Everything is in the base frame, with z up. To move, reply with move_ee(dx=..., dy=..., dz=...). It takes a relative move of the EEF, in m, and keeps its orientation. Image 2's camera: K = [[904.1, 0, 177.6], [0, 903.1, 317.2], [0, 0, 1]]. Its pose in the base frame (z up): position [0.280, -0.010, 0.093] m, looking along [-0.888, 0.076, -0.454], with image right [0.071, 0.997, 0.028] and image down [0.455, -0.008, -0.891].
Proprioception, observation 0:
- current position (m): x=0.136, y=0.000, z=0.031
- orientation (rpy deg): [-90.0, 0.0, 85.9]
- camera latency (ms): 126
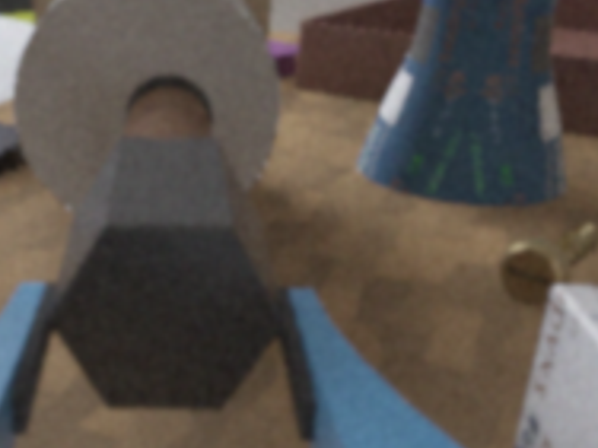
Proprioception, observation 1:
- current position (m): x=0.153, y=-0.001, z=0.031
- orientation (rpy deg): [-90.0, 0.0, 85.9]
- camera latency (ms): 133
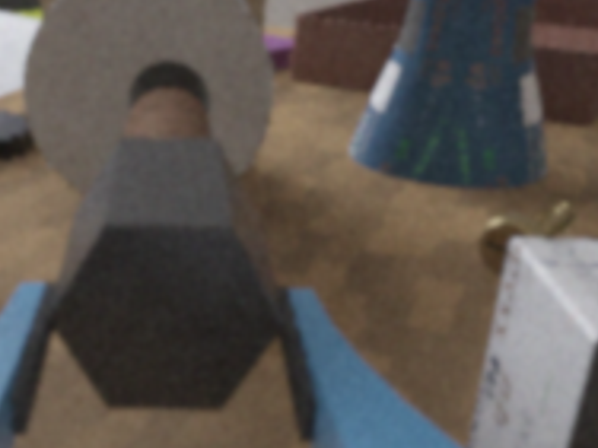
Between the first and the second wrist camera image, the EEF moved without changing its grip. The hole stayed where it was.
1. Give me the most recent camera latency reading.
133 ms

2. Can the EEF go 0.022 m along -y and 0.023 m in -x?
move_ee(dx=-0.023, dy=-0.022, dz=0.000)
